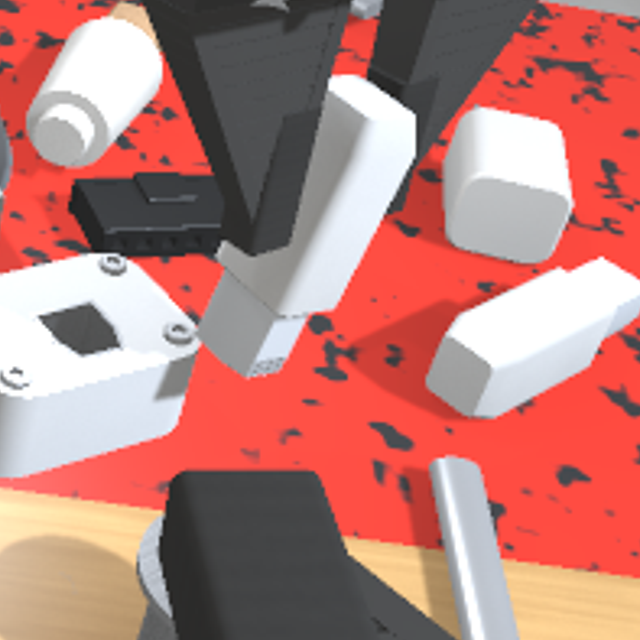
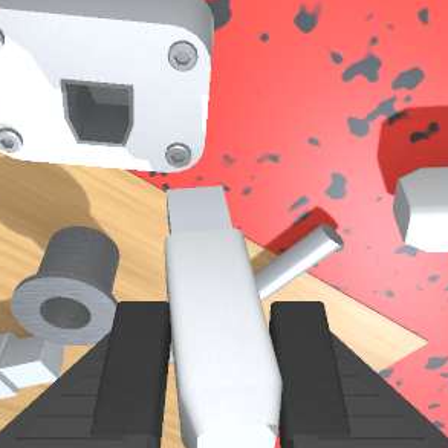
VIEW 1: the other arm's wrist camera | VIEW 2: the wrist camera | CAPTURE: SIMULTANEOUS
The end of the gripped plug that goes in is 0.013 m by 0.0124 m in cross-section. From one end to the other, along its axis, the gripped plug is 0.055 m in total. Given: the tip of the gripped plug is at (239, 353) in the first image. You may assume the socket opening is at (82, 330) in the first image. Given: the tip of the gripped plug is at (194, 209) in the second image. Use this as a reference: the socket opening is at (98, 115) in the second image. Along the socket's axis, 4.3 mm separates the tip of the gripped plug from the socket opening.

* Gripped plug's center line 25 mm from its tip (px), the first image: (293, 244)
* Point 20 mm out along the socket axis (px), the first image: (101, 247)
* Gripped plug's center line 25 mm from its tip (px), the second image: (209, 294)
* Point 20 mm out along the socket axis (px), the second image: (76, 172)
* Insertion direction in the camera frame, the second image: [0.02, -0.65, 0.76]
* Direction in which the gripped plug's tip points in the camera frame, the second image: [-0.15, -0.66, 0.73]
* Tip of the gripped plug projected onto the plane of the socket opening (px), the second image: (195, 197)
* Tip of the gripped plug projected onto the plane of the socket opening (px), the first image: (234, 370)
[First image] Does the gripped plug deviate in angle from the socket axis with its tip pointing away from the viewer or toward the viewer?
Toward
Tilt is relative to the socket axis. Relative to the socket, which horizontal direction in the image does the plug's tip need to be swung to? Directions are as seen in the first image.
Right
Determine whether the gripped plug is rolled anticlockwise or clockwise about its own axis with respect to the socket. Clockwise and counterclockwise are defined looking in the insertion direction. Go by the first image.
Anticlockwise
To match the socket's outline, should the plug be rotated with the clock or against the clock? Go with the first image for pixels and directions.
with
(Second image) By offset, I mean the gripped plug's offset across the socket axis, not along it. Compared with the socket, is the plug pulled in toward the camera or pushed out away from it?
Pushed out
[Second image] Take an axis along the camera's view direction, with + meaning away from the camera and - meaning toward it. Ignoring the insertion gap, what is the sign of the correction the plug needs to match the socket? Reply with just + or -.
-
